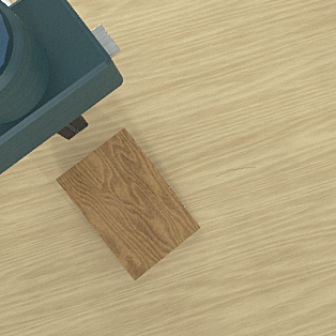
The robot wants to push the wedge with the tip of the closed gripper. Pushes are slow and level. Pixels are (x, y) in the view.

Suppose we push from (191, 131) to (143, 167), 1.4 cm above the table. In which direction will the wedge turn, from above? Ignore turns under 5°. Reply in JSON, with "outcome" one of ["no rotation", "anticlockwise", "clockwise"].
{"outcome": "no rotation"}
